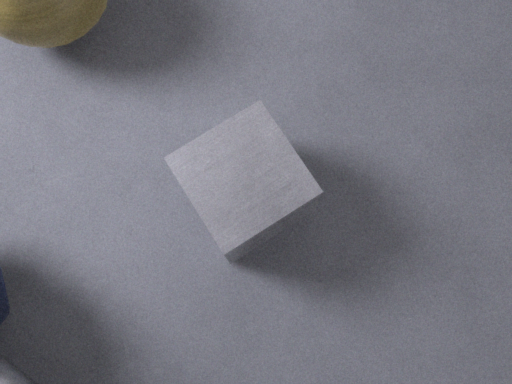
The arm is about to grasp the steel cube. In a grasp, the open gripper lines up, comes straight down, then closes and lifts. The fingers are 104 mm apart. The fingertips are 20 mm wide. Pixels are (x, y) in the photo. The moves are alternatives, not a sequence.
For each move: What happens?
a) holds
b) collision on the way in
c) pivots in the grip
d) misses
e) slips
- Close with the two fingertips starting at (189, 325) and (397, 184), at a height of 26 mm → d
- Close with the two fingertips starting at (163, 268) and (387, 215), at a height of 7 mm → e
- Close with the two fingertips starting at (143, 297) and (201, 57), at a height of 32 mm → e
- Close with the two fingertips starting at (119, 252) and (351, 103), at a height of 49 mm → d
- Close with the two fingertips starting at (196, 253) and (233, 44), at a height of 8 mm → e
